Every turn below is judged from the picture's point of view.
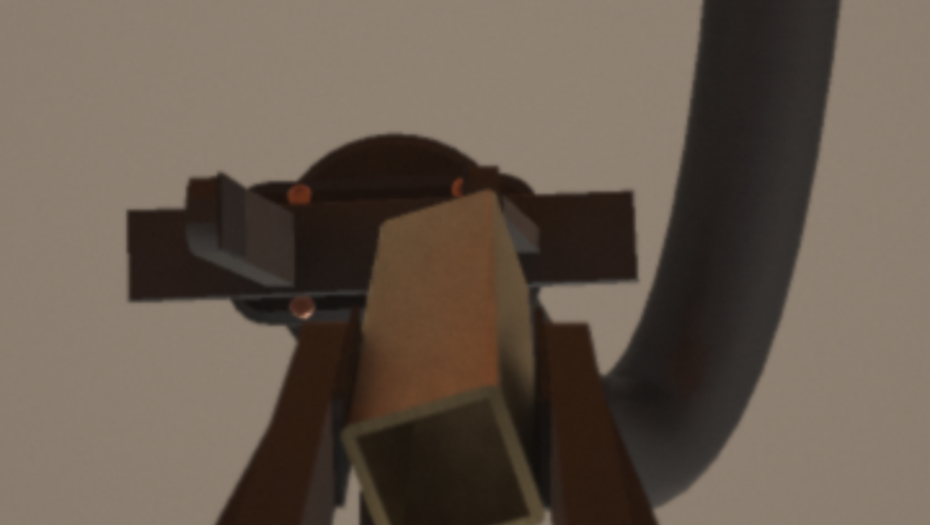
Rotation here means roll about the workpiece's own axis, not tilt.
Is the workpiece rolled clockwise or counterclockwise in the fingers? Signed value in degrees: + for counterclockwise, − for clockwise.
18.0
